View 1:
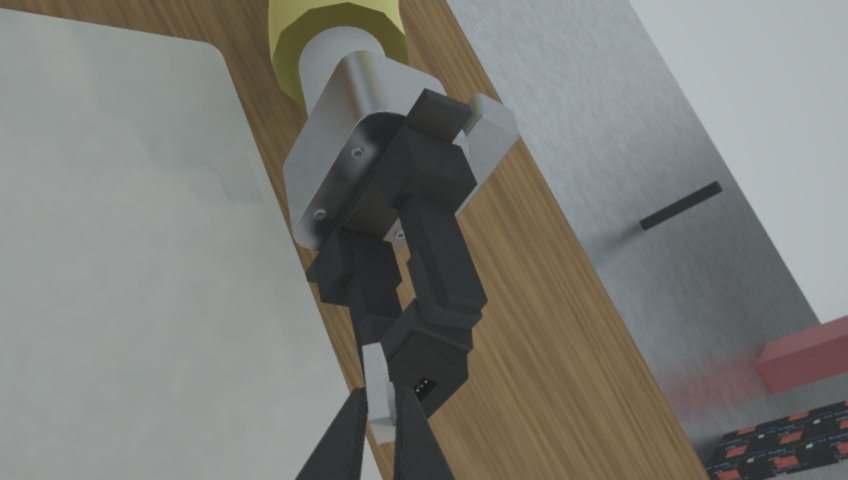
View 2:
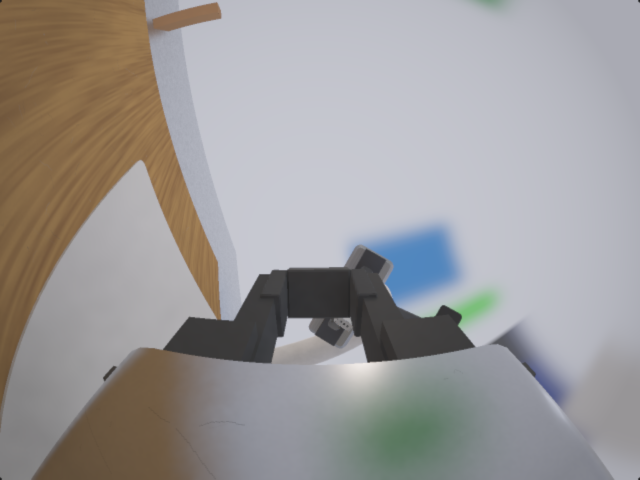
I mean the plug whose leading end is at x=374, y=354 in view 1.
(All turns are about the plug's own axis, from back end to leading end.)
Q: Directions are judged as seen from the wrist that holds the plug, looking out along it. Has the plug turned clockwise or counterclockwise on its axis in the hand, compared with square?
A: counterclockwise

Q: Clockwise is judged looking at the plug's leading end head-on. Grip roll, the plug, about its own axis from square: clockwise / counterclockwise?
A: clockwise

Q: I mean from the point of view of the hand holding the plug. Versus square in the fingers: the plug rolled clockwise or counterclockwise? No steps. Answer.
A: counterclockwise
